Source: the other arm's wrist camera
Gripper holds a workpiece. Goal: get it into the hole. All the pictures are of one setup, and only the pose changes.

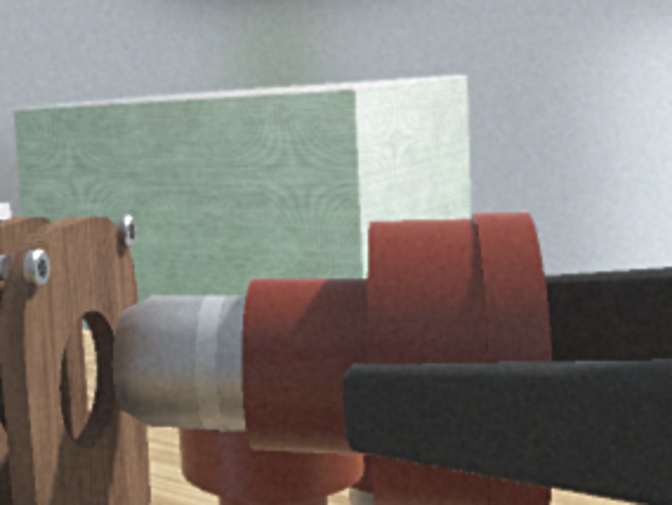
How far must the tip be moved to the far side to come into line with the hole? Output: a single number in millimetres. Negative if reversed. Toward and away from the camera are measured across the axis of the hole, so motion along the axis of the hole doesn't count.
-6.1
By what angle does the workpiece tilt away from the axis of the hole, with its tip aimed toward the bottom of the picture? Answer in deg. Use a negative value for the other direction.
2.0
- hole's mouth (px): (90, 379)
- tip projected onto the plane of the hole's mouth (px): (104, 359)
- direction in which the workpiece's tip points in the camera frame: [-0.95, 0.03, 0.31]

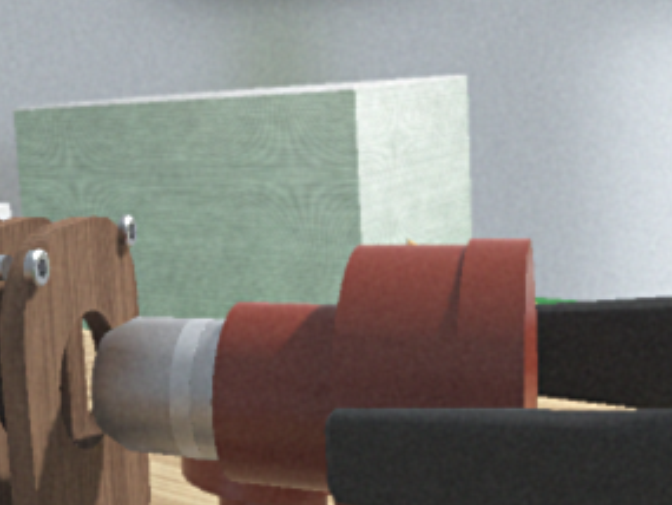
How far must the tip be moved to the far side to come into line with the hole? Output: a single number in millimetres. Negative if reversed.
-0.2
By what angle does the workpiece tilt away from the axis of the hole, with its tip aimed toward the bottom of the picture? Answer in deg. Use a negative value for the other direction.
-0.1
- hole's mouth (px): (90, 379)
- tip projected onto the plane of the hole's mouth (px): (91, 380)
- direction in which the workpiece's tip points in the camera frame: [-0.90, 0.01, 0.44]

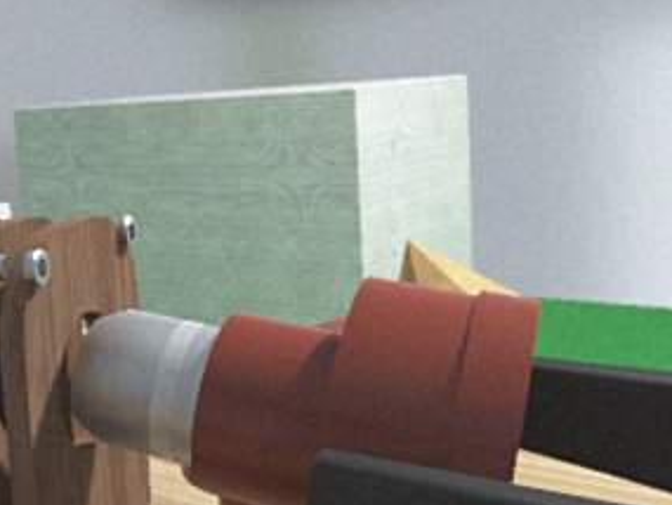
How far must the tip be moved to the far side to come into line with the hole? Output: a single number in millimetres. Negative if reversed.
4.8
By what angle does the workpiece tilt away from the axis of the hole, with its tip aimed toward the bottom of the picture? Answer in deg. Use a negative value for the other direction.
-9.2
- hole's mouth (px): (90, 379)
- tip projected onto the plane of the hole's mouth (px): (81, 369)
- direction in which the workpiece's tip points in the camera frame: [-0.90, -0.15, 0.41]

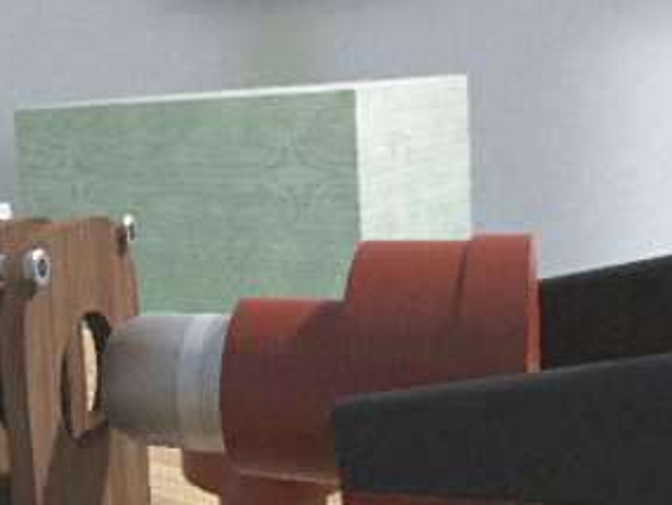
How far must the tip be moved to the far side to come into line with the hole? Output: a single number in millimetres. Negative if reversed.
-3.4
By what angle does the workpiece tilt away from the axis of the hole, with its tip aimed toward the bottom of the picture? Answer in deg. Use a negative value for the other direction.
0.0
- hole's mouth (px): (90, 379)
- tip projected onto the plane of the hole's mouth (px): (98, 375)
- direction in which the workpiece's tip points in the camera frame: [-0.90, 0.01, 0.44]

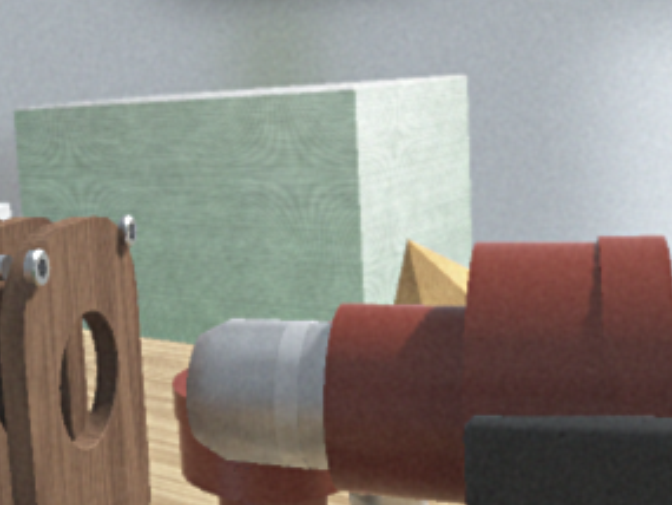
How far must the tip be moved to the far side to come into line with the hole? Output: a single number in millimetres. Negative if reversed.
0.0
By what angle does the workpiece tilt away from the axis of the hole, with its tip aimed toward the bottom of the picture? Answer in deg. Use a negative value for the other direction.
0.0
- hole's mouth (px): (90, 379)
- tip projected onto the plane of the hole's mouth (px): (90, 379)
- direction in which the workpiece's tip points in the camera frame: [-0.90, 0.01, 0.44]

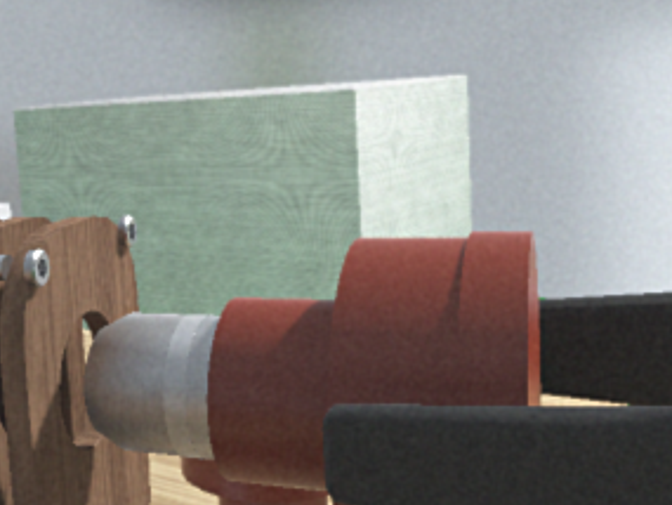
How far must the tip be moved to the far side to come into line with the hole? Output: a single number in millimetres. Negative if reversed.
4.3
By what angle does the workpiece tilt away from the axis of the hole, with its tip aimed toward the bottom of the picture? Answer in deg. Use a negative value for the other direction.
0.0
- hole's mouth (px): (90, 379)
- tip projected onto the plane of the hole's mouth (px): (82, 377)
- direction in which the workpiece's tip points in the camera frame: [-0.90, 0.01, 0.44]
